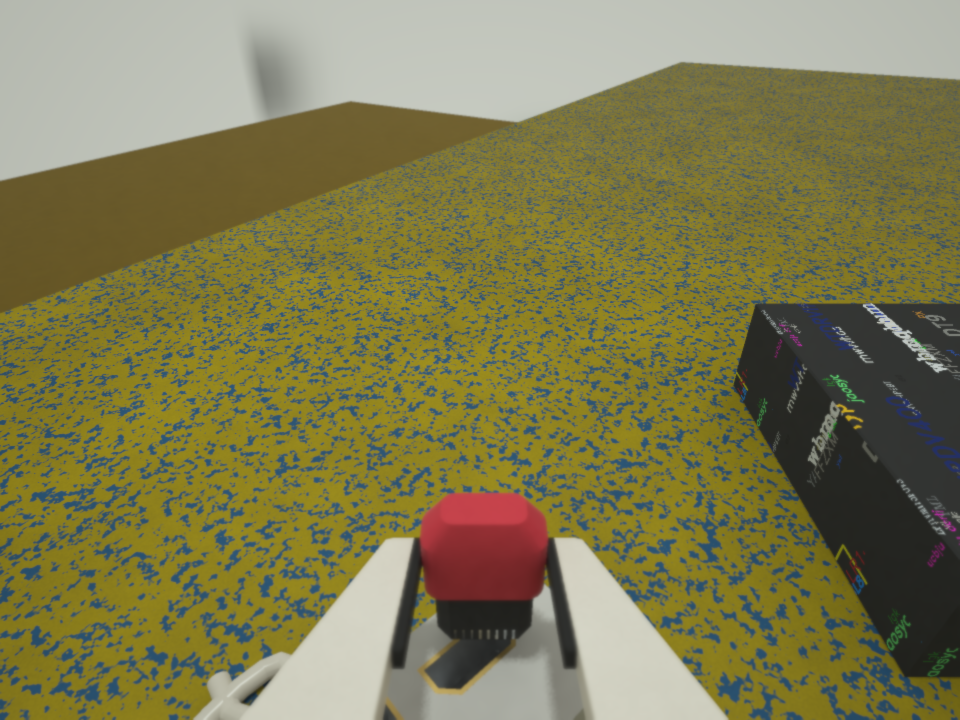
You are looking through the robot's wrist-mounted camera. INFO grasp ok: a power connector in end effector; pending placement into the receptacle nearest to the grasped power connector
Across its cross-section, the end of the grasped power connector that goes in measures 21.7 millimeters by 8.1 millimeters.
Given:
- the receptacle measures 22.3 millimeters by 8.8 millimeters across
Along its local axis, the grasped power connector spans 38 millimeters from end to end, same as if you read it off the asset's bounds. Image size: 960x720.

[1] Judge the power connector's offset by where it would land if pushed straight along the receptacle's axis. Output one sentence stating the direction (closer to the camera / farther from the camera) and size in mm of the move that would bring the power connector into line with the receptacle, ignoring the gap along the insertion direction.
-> Move it 4 mm closer to the camera.
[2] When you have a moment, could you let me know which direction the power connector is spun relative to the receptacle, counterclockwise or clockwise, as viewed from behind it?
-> Clockwise
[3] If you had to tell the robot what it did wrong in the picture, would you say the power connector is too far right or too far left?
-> I'd say it's too far right.
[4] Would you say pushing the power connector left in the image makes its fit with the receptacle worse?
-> No
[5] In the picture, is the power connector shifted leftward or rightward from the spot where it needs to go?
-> It's shifted rightward.
